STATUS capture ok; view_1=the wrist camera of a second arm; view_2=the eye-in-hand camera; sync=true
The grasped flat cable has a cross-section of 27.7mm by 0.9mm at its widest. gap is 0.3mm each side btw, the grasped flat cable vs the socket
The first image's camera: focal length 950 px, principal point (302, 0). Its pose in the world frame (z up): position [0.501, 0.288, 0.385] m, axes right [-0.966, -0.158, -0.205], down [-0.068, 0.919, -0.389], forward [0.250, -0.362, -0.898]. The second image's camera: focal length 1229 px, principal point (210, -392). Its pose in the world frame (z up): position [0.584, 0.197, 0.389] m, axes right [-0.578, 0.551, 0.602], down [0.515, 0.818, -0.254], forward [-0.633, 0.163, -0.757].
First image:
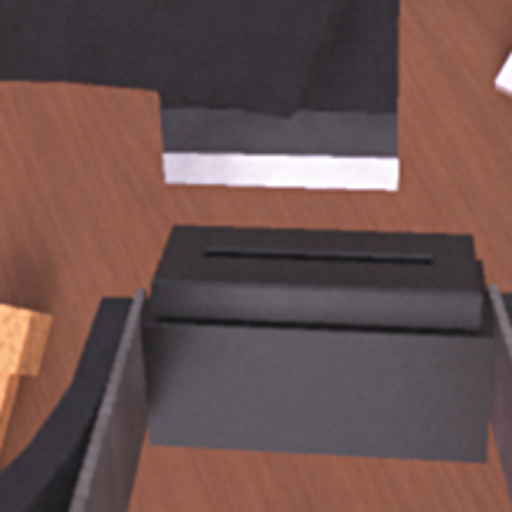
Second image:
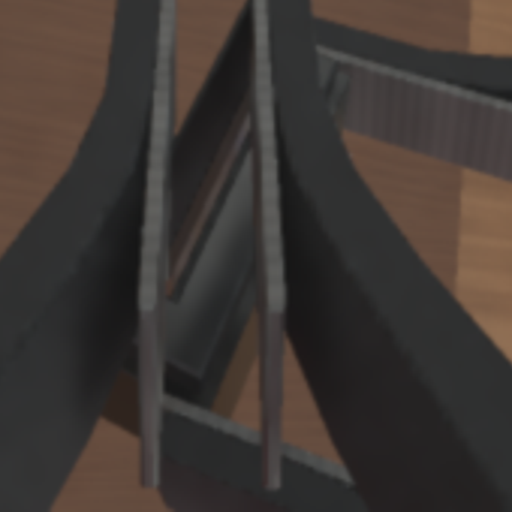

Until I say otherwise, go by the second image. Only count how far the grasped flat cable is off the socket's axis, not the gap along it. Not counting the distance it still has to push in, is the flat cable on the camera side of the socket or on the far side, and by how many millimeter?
On the camera side, 4 mm.
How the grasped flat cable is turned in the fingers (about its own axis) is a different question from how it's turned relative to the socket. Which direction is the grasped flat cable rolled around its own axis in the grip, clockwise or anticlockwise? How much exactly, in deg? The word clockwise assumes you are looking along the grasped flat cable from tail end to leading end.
clockwise, 25°
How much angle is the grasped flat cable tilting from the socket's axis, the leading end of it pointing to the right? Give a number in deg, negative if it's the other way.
0
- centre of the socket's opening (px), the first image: (317, 256)
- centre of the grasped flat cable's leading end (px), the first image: (280, 184)
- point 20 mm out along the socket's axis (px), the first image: (314, 111)
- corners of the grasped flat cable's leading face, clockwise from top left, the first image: (169, 178), (394, 185), (394, 189), (168, 182)
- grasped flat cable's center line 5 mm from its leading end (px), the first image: (279, 146)
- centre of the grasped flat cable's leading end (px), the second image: (225, 169)
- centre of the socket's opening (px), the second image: (226, 179)
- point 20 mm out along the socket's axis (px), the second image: (228, 87)
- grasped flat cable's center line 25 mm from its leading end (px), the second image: (229, 40)
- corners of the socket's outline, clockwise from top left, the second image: (269, 74), (279, 79), (176, 300), (164, 294)
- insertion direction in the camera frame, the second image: [0.00, 0.77, 0.63]
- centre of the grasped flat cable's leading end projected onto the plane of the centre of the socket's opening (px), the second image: (224, 217)
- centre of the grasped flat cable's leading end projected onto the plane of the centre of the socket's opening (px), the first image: (283, 262)
